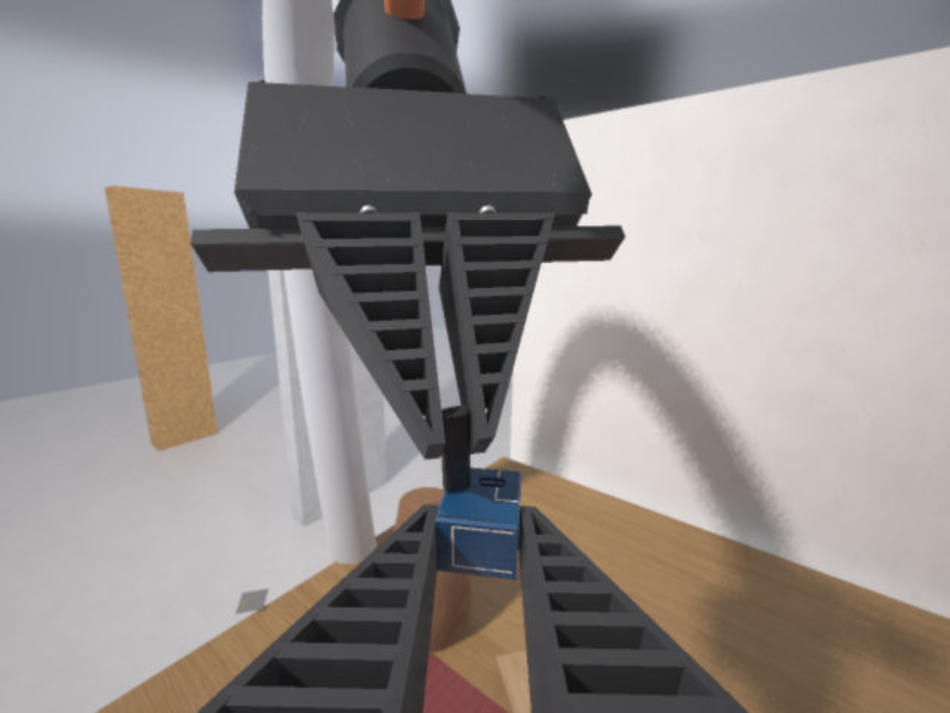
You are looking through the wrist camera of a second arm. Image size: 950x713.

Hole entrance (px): (491, 481)
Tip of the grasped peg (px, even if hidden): (456, 486)
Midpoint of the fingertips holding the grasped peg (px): (458, 449)
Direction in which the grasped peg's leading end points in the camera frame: [0.00, 0.88, 0.47]
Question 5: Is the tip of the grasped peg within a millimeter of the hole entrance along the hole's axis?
Yes
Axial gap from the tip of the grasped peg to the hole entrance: 0.7 mm
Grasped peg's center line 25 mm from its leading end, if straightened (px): (456, 401)
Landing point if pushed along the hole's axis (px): (456, 488)
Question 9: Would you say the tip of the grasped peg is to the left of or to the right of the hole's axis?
Left
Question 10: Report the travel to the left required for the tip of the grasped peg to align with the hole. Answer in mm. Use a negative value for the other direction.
-9.4
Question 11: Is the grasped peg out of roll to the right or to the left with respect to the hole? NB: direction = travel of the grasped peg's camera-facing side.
Right
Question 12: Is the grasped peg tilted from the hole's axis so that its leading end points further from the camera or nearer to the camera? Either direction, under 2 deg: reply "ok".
Further
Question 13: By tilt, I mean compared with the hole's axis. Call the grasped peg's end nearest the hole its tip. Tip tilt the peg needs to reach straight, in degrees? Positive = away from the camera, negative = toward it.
-9°
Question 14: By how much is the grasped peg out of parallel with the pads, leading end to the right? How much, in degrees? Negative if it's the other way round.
2
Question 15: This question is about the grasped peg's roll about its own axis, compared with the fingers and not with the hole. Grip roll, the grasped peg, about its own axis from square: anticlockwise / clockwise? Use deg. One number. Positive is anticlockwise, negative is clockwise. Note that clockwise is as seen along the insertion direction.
5
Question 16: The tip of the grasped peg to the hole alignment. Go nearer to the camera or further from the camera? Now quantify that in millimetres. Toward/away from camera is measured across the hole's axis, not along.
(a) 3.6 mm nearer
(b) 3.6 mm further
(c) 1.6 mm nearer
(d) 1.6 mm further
b
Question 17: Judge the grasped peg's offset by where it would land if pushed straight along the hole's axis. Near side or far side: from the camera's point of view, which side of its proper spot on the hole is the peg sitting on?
Near side
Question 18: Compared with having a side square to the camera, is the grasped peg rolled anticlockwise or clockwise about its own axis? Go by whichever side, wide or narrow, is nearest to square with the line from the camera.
Anticlockwise
